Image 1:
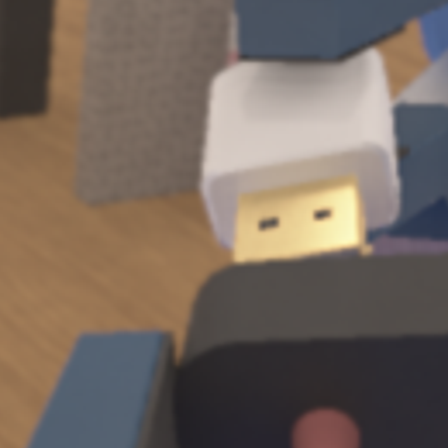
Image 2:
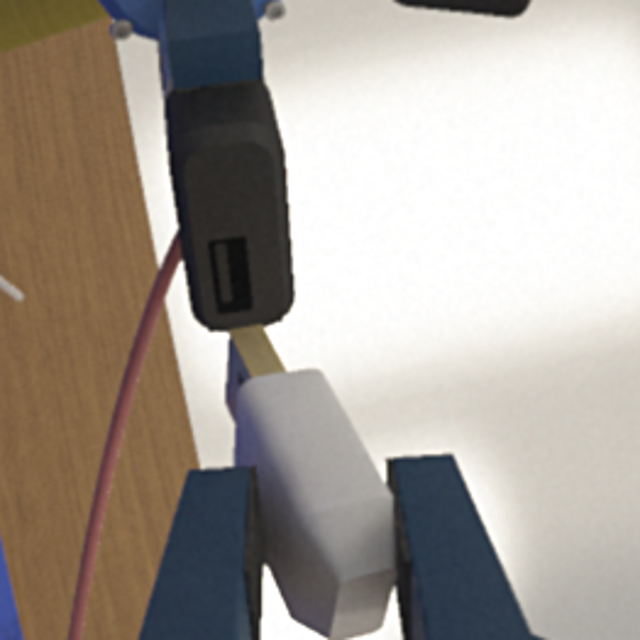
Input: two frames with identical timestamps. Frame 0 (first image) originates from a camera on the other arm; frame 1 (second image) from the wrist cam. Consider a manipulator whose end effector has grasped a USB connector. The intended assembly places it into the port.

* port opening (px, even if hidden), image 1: x=329, y=339
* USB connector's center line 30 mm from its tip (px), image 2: x=332, y=546
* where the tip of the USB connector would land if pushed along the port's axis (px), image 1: x=294, y=342
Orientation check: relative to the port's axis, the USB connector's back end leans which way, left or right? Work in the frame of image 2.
right
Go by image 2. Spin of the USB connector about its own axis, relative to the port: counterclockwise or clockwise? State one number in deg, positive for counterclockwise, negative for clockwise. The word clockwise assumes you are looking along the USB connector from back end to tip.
-8.5
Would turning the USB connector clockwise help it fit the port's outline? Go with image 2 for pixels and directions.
No.
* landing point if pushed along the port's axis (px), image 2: x=232, y=294
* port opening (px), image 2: x=231, y=276
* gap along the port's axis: 14 mm
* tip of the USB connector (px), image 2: x=242, y=363
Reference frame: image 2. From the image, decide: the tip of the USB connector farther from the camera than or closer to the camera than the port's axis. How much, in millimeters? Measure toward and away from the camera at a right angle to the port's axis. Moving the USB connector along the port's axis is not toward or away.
farther, 3 mm
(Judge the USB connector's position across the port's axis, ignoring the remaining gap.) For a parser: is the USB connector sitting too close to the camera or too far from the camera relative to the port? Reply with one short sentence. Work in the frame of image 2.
It is too far from the camera.
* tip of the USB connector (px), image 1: x=300, y=273
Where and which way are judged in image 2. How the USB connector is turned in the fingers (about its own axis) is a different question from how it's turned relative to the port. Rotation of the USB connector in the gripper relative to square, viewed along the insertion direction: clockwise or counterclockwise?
Clockwise
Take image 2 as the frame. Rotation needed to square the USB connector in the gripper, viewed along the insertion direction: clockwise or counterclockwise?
Counterclockwise
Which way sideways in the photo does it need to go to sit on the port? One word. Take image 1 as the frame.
right
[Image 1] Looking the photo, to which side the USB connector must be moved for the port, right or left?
Right
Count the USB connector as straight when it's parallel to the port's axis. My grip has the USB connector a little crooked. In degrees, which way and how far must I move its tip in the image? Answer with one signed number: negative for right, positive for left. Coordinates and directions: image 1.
2.4°
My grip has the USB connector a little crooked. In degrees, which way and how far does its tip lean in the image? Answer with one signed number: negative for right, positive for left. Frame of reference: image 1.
-2.4°
